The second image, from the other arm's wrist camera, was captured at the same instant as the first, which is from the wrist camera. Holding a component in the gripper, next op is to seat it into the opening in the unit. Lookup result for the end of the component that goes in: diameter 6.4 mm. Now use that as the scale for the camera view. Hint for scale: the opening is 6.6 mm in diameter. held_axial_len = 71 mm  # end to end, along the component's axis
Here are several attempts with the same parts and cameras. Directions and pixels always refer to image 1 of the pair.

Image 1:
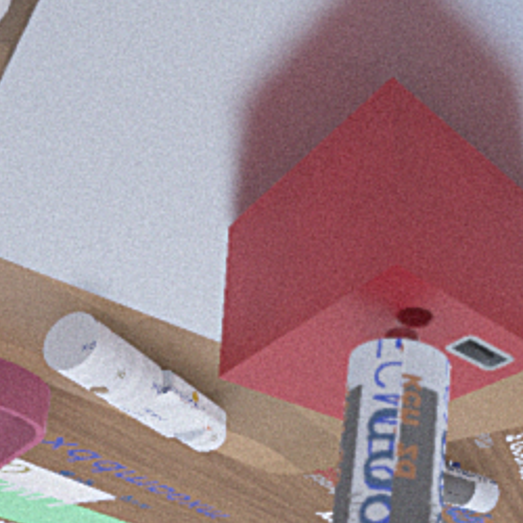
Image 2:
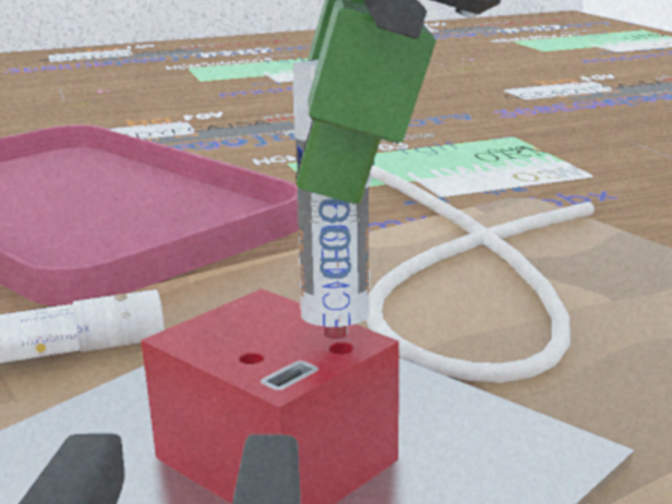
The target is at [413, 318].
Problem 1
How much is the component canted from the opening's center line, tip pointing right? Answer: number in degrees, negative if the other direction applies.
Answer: 5
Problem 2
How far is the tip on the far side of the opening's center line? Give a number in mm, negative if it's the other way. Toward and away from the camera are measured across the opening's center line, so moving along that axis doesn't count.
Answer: 1.2
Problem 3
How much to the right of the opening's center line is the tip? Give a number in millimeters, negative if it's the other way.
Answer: -2.2
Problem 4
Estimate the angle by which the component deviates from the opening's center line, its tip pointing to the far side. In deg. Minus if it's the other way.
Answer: 0

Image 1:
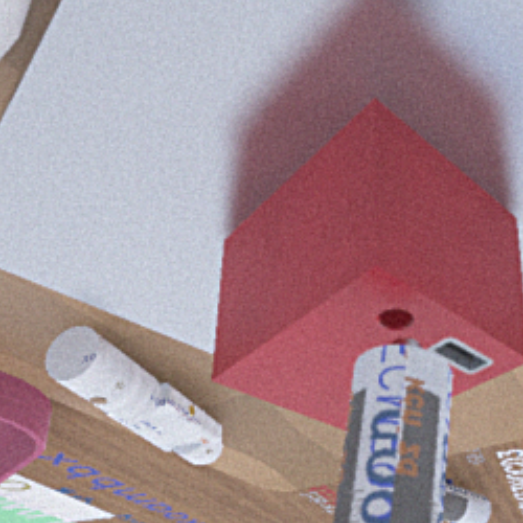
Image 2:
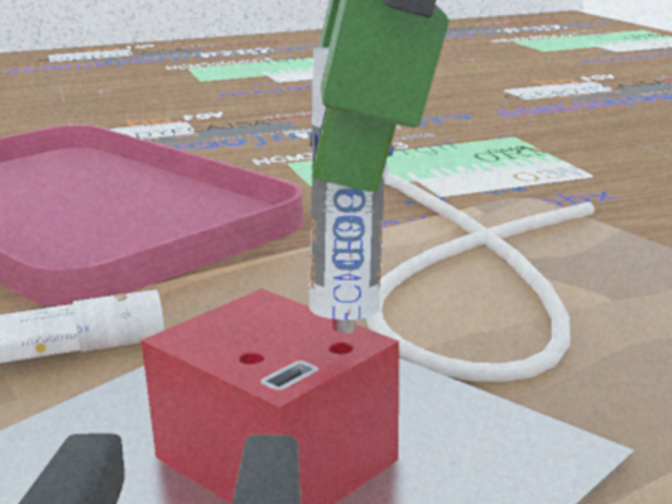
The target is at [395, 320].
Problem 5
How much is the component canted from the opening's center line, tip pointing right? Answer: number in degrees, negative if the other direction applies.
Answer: 6
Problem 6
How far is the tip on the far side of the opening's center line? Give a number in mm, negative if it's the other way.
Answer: -0.8
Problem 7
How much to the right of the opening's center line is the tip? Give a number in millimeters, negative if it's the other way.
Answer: 1.9
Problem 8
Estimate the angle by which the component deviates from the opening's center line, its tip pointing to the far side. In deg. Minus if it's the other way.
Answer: 3

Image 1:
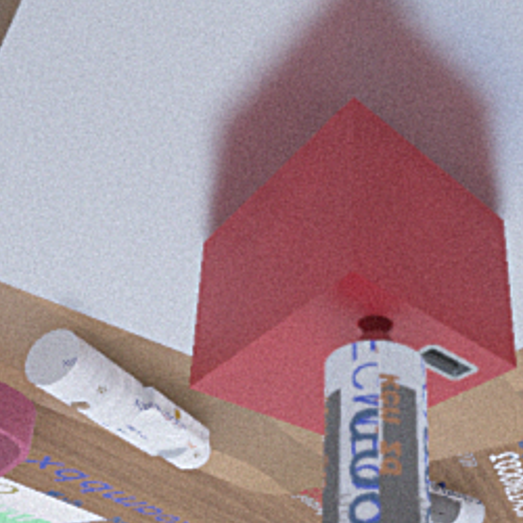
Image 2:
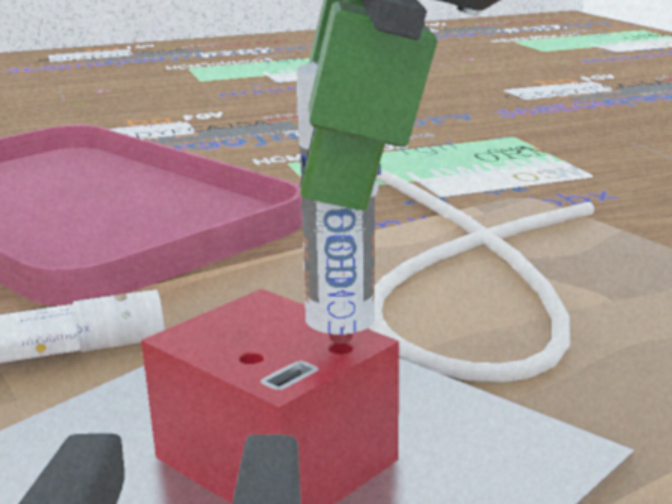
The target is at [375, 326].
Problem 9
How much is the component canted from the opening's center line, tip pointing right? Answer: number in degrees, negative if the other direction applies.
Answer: 0
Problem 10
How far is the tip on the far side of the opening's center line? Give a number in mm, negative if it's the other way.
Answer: 0.0
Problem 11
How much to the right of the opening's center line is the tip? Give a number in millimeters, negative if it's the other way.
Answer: 0.0
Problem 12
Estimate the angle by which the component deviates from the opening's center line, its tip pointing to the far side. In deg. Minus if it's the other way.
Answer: 0

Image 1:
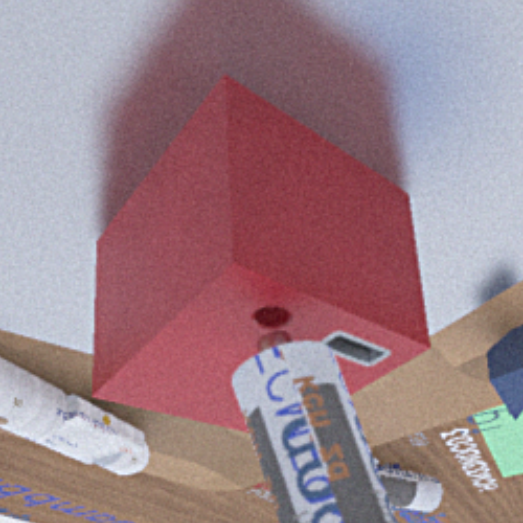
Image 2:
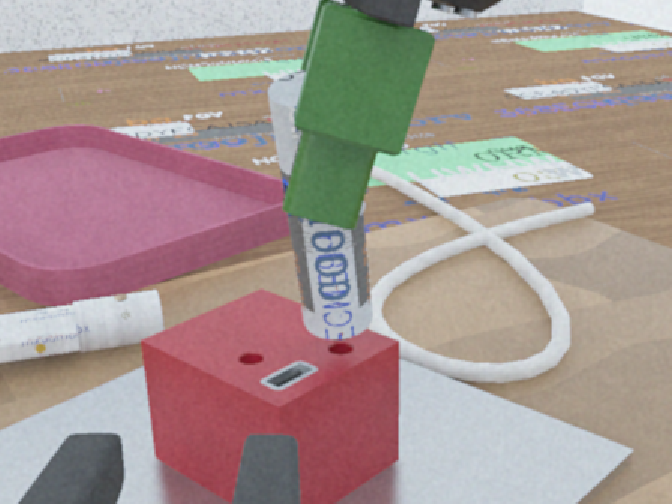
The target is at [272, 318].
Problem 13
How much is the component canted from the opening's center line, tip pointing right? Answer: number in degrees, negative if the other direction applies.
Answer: -15
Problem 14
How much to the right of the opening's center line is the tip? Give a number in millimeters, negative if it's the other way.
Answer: -0.1
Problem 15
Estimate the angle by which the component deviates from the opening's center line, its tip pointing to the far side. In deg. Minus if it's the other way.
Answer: -3

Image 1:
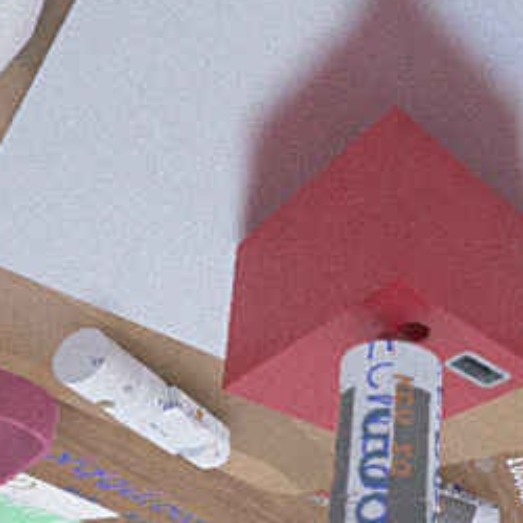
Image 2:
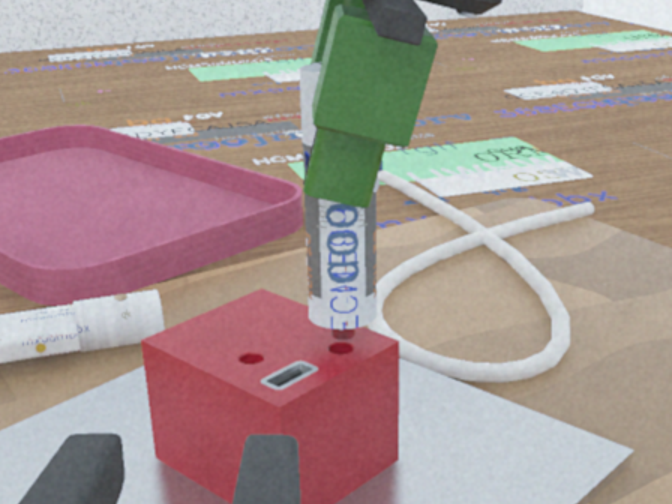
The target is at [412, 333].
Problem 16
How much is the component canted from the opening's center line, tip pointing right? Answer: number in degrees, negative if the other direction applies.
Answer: 2
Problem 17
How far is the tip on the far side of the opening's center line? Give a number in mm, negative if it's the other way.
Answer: -0.8
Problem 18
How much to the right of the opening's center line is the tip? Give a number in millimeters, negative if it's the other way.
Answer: -3.6
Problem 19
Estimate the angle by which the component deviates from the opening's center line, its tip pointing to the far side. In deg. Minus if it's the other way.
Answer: 0

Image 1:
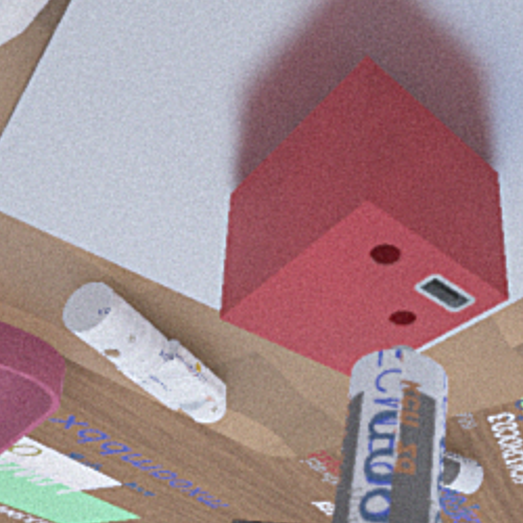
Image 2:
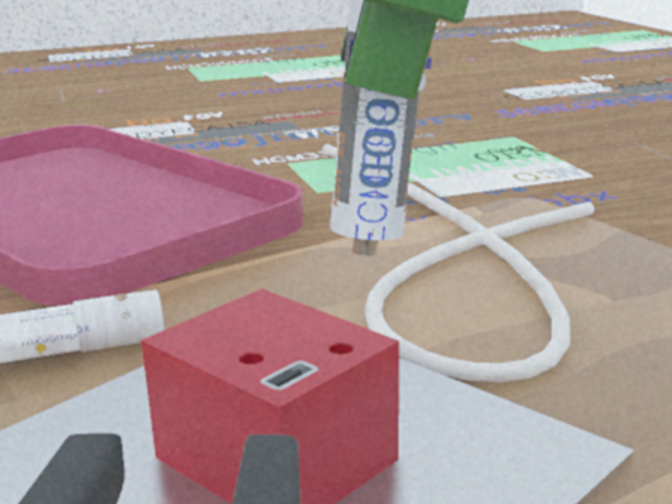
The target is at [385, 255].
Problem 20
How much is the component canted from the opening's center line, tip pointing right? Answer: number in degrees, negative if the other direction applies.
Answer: 5
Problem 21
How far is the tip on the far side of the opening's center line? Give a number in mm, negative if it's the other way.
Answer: -6.3
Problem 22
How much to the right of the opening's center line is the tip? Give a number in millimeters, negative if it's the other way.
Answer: 3.0
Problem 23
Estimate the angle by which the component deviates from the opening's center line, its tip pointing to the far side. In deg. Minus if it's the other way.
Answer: 6
